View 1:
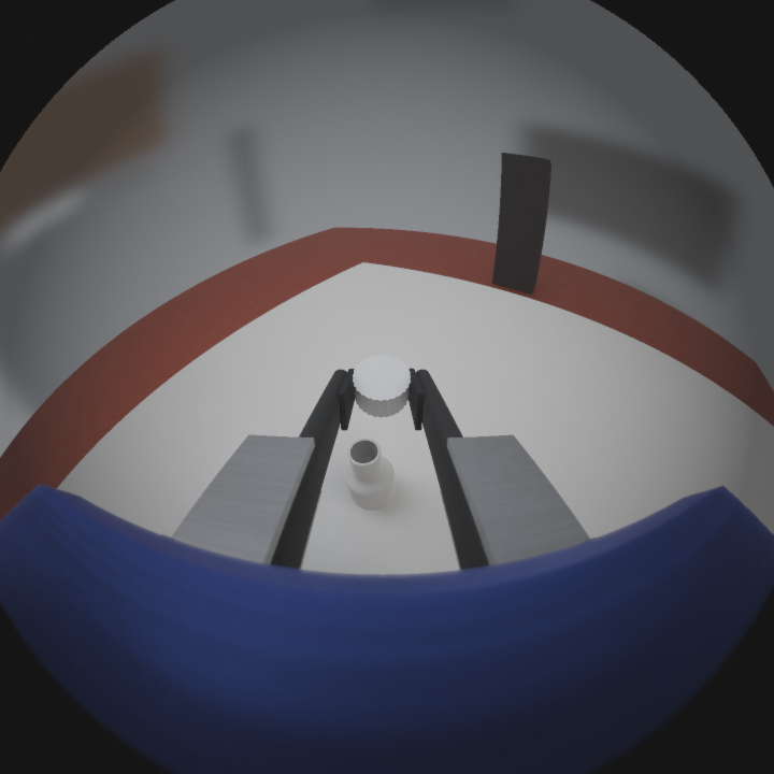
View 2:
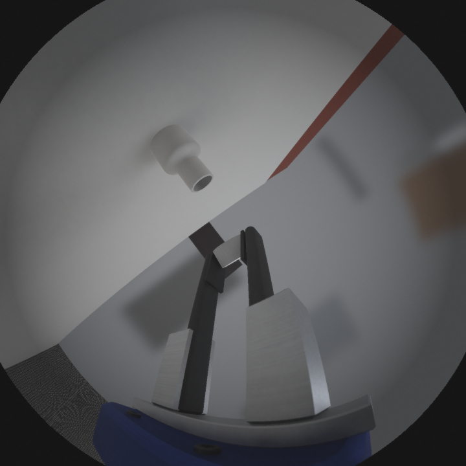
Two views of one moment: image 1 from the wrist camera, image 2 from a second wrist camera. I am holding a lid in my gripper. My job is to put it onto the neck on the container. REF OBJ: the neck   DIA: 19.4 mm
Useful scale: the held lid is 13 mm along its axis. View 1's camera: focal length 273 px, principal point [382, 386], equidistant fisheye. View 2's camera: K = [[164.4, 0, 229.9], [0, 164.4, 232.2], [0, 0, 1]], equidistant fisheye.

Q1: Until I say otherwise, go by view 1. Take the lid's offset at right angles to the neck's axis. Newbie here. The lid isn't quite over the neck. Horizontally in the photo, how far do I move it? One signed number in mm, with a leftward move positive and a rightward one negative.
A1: +13.1 mm
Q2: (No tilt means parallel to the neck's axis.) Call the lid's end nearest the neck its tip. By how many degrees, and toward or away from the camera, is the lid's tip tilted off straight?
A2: 10 degrees, away from the camera.
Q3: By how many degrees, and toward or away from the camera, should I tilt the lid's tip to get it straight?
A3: 10 degrees, toward the camera.
